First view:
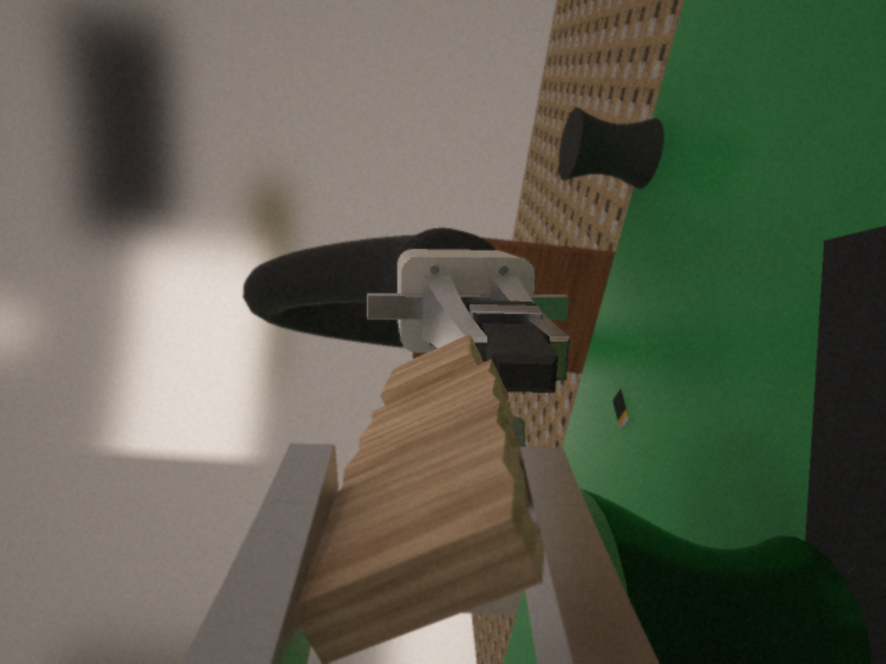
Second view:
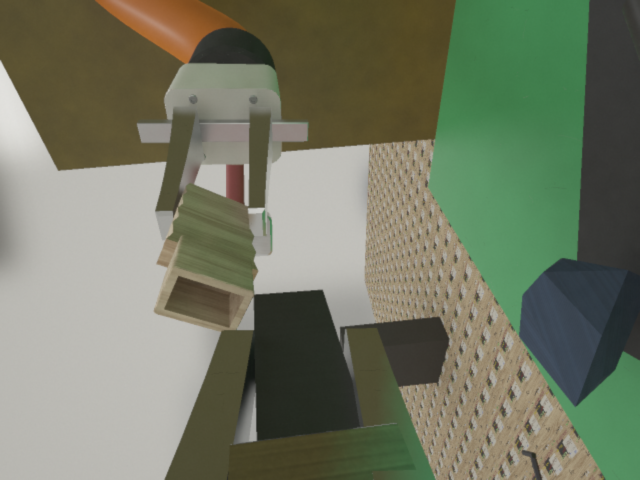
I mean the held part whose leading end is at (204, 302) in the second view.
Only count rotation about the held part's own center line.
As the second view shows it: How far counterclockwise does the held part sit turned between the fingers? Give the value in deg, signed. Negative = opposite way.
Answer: -27
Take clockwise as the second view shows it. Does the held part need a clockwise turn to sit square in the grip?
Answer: No
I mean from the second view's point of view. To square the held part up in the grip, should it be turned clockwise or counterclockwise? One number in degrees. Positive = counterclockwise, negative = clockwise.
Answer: 27
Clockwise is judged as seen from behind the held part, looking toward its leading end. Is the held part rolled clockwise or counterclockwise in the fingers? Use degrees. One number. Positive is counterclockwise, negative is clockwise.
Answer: 27
